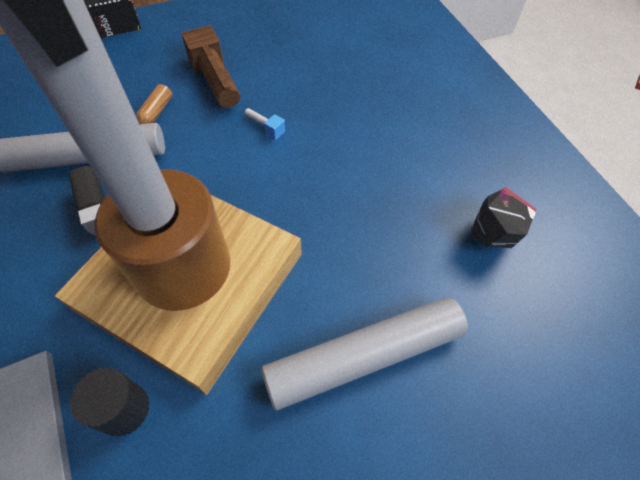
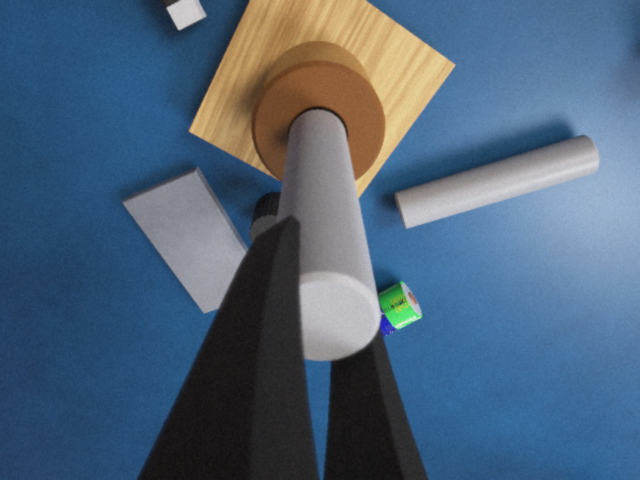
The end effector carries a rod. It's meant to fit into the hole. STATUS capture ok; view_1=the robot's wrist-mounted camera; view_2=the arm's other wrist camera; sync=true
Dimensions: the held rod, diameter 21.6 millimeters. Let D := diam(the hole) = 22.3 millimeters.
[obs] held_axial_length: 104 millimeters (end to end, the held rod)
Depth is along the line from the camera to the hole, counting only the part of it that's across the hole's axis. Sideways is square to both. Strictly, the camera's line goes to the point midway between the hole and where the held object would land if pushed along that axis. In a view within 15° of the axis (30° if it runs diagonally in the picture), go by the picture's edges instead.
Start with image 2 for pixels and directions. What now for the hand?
It's lined up and straight, so slide it straight in.
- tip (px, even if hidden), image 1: (150, 211)
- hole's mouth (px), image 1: (152, 213)
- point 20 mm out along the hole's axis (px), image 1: (136, 185)
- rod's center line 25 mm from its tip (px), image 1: (130, 174)
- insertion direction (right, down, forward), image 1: [0.00, 0.53, 0.85]
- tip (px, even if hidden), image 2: (317, 137)
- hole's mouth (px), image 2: (317, 136)
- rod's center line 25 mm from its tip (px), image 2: (318, 161)
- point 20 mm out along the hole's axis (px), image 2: (318, 155)
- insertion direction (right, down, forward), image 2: [-0.01, -0.52, 0.85]
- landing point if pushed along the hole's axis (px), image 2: (317, 135)
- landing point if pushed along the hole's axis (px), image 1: (151, 213)
